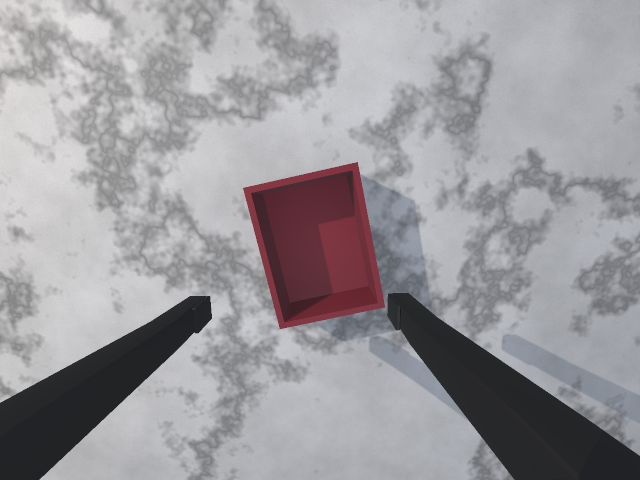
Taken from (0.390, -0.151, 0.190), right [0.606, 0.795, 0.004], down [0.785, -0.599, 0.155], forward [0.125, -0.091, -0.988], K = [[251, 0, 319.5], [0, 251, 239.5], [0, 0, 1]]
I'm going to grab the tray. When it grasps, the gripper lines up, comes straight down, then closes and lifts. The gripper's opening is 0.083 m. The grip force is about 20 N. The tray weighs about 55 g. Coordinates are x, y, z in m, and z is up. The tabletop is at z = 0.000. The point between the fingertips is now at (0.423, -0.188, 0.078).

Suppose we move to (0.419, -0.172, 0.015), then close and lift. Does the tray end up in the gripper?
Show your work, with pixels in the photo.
Open fingertips: (263, 252) and (379, 250)
Their height above the table: 0.015 m
Way in: clear.
The fingers overlap it by 0.021 m from their tips.
Width at the pads: 0.073 m
Once gripped, the pads press on it about 10° from head-on.
Weight: about 55 g
Center of mass: (317, 243), 0.006 m horizontally from the middle of where it's gripped
The pads can hold that.
Answer: Yes

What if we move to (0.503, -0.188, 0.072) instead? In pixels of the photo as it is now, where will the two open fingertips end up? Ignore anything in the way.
(314, 414) and (469, 412)

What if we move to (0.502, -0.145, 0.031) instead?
(365, 328) and (487, 327)

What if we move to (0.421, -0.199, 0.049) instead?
(215, 293) and (356, 291)
